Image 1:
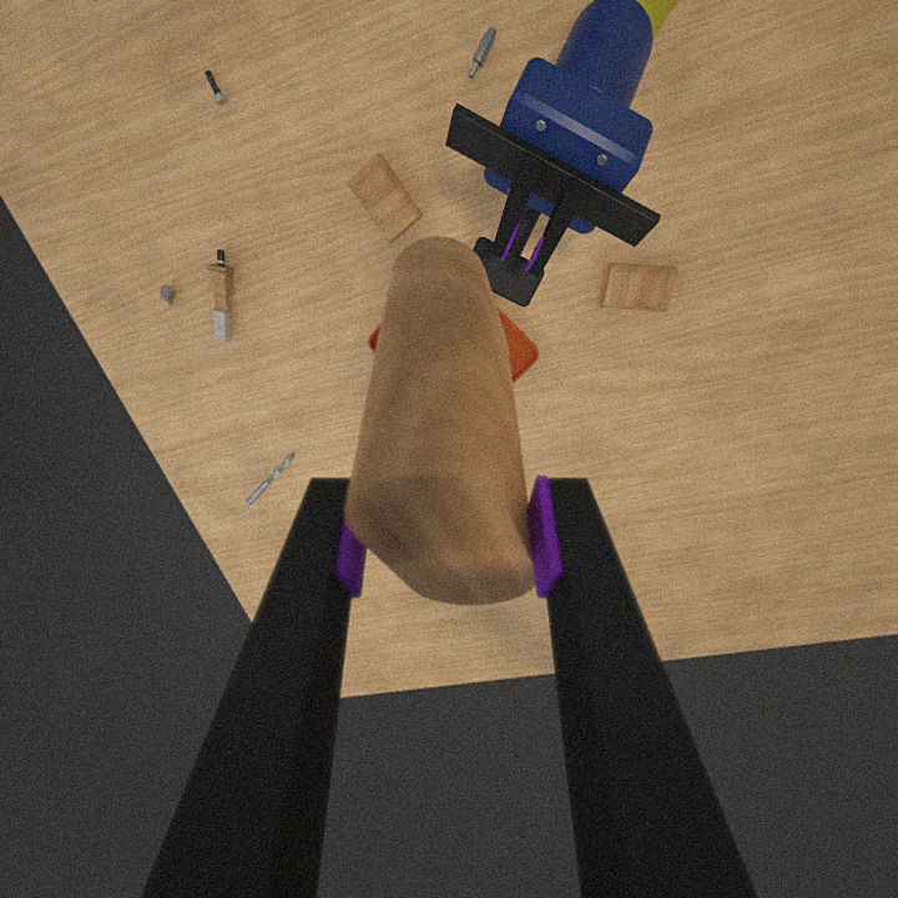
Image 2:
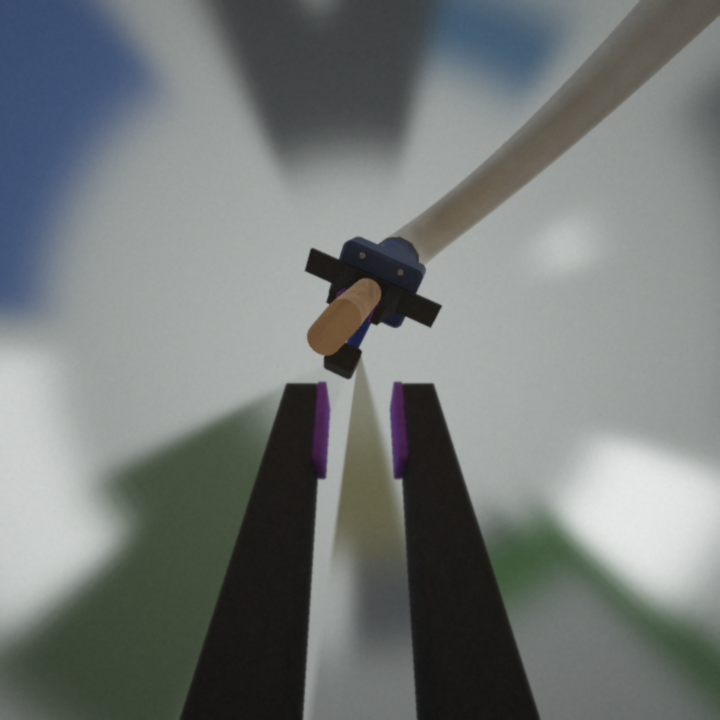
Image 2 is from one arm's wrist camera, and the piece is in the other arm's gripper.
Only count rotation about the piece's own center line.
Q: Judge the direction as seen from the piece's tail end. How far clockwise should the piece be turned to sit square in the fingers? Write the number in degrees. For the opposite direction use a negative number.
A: 20
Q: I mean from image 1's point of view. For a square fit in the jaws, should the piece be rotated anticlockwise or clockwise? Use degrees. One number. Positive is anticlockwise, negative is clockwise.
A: -20
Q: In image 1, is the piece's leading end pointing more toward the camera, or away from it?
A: Away
